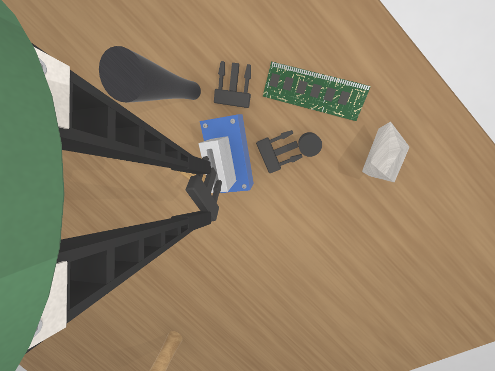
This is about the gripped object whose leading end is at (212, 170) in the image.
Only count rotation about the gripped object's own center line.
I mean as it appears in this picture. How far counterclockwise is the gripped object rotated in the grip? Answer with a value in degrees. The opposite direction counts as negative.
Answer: 12
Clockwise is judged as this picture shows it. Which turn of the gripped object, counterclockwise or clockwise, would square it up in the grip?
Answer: Clockwise
